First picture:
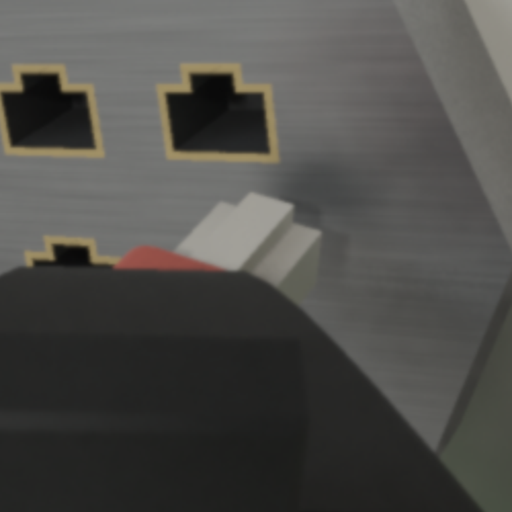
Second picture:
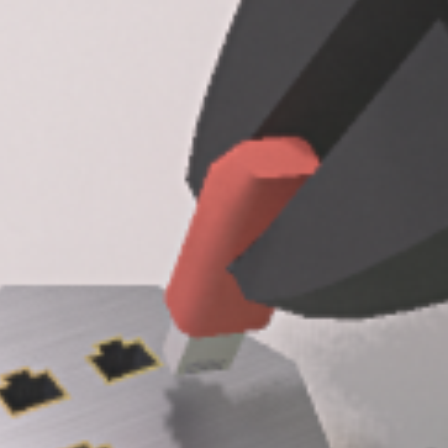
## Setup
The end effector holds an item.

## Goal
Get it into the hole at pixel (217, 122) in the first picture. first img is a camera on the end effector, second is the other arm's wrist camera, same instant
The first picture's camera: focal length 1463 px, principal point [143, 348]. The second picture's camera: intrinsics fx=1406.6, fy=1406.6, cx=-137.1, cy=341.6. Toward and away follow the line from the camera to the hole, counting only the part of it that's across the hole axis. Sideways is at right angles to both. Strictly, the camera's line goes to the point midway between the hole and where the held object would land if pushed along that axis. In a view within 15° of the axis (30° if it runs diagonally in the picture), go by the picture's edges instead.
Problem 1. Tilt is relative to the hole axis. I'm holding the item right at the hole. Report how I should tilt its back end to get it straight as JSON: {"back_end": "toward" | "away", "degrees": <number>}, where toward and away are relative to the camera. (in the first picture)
{"back_end": "toward", "degrees": 5}
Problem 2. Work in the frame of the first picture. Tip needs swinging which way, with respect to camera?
Away from the camera.
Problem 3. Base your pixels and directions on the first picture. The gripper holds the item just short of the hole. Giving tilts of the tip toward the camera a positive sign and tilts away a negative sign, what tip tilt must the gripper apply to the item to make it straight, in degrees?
-5°
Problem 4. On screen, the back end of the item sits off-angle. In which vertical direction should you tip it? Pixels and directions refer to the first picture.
Up
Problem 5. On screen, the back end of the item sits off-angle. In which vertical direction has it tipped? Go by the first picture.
Down
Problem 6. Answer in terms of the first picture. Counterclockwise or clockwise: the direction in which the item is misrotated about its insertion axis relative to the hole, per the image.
clockwise
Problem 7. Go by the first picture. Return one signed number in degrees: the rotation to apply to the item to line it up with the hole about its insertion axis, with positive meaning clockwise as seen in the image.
-14
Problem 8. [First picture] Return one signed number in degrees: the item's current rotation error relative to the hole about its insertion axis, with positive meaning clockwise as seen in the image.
14
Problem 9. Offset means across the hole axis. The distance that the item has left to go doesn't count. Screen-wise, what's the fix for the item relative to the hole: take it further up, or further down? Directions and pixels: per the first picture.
Take it further up on the screen.
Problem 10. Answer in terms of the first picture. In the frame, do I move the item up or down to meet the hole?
up
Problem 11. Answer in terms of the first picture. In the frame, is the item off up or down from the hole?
down
